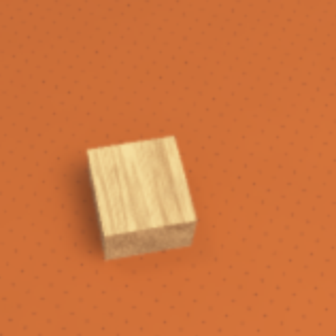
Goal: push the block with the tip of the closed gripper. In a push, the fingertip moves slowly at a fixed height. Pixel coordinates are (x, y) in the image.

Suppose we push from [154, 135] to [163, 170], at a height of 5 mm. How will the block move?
It slides, and turns clockwise by about 20° (seen from above).
